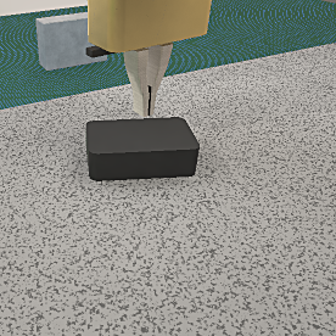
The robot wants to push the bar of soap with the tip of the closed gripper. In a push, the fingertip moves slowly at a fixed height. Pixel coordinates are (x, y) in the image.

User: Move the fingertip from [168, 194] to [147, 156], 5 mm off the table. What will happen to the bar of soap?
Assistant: It slides, and turns counterclockwise by about 25° (seen from above).
